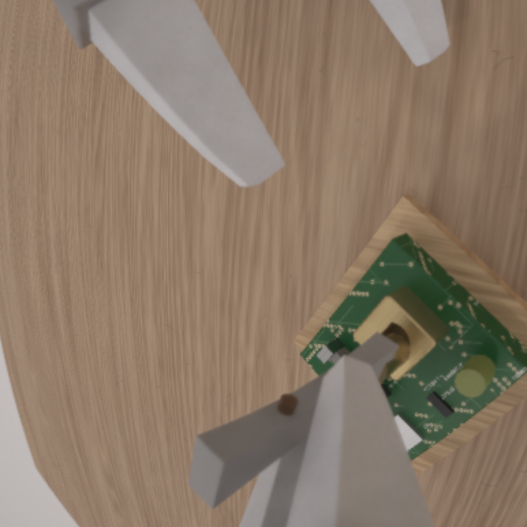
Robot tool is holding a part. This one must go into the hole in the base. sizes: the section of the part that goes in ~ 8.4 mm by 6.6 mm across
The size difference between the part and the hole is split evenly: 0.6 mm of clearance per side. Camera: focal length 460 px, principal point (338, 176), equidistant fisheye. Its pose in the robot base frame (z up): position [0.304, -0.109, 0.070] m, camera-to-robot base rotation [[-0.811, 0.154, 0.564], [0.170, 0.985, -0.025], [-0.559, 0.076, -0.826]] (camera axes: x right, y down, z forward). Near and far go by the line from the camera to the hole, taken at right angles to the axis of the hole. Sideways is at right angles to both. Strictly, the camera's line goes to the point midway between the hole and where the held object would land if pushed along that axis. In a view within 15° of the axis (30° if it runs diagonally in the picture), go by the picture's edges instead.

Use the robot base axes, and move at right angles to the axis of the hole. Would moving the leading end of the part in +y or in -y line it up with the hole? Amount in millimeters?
-y, 2.1 mm

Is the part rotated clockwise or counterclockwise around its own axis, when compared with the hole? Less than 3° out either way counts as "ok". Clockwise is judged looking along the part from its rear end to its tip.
counterclockwise

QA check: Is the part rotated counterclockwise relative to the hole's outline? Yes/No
Yes

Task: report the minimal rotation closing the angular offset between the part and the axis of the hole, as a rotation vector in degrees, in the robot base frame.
[-1, -1, 0]

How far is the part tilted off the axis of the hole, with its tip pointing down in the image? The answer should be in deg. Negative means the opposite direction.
1.5

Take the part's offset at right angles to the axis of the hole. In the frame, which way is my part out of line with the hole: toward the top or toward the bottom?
bottom

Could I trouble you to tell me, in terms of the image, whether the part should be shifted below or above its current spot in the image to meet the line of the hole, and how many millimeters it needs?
Above, 2.1 mm

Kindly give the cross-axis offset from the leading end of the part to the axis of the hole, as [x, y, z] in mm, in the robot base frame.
[0.7, -2.1, 0.0]

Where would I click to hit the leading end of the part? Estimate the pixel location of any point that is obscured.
(395, 348)

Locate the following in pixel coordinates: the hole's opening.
(391, 340)

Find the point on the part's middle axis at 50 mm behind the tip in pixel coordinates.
(240, 453)

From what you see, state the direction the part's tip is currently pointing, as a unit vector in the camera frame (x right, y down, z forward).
[0.57, -0.06, 0.82]

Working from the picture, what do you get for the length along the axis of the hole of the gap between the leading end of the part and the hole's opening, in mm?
0.2 mm

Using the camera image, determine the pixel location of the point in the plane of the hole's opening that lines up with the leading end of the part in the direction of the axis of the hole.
(395, 348)

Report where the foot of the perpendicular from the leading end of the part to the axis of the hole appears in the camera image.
(391, 340)

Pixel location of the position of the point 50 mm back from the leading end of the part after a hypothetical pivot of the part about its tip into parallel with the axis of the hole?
(245, 460)
